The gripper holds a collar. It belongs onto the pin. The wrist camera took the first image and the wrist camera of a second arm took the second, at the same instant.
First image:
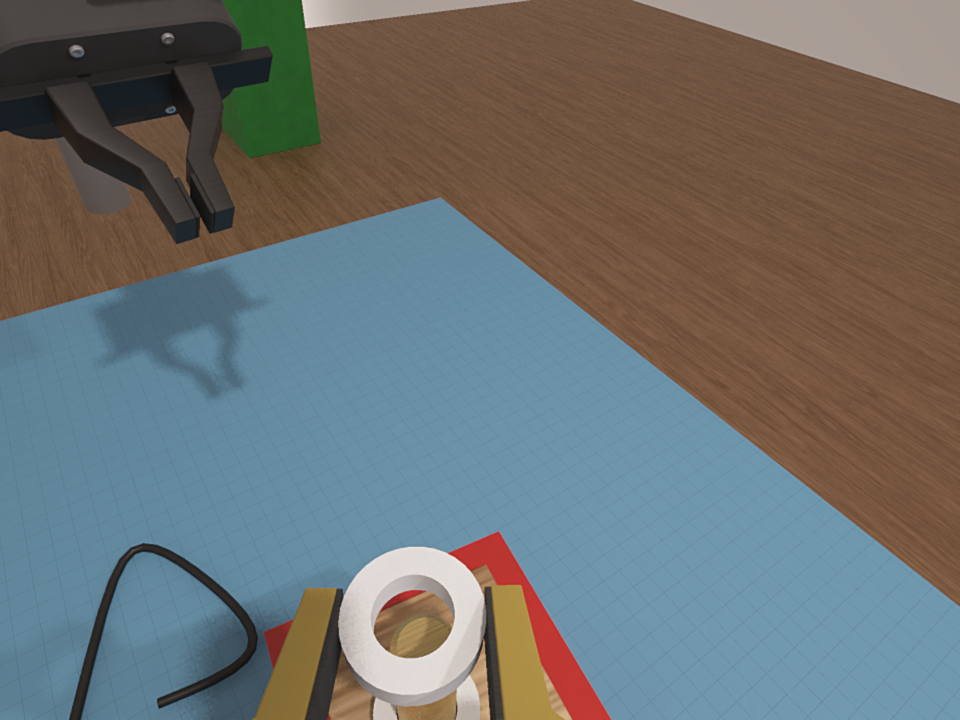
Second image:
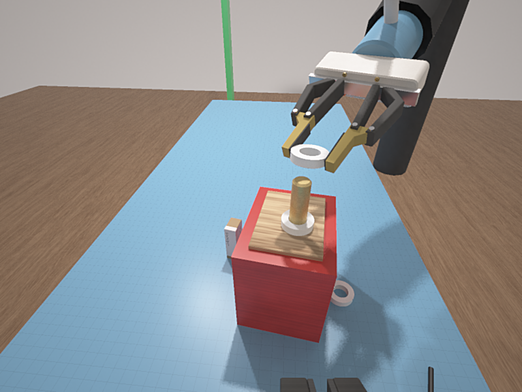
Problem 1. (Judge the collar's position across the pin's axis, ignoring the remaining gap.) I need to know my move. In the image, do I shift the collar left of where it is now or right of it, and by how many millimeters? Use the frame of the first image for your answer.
Right of it, 2 mm

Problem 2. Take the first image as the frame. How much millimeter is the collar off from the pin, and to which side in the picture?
2 mm to the left

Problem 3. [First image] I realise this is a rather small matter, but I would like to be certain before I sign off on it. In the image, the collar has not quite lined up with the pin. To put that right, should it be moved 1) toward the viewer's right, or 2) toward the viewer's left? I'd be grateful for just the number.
1

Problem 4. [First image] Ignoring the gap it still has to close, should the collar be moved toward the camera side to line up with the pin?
No

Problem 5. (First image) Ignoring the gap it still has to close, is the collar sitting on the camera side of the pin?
Yes

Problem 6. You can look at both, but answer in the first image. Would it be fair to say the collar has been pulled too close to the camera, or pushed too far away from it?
pulled

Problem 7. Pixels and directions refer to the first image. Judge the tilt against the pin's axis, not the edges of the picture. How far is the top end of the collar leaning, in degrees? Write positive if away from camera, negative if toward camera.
-3.3°

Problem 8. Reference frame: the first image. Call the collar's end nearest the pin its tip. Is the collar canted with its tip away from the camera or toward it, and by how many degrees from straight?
Tip away from the camera, 3.3°

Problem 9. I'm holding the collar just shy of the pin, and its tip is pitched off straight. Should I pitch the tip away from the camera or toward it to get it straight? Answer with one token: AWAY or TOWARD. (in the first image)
TOWARD
